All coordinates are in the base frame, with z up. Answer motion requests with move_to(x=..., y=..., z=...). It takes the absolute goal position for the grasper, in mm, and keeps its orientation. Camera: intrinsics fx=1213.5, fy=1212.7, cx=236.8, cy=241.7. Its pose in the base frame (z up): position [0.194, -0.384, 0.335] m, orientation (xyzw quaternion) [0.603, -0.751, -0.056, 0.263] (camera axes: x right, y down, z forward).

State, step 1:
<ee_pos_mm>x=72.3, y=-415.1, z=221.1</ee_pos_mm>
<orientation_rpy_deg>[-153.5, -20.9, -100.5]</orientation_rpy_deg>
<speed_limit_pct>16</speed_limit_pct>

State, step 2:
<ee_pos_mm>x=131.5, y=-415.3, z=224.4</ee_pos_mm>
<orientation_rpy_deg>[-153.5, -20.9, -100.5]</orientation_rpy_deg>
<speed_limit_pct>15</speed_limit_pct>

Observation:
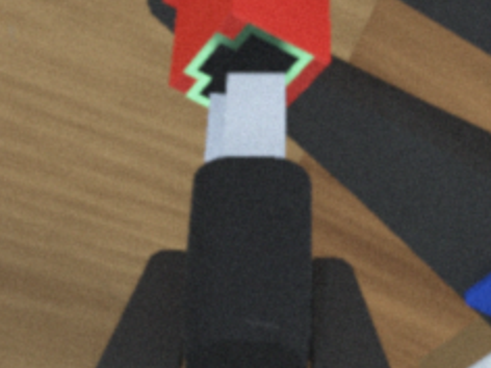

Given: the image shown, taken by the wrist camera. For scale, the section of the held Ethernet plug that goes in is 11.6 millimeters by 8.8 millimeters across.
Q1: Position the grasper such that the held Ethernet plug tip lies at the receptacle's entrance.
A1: move_to(x=134.2, y=-415.9, z=220.5)
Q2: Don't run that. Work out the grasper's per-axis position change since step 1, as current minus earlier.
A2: x=59.2, y=-0.2, z=3.3
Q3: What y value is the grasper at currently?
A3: -415.3
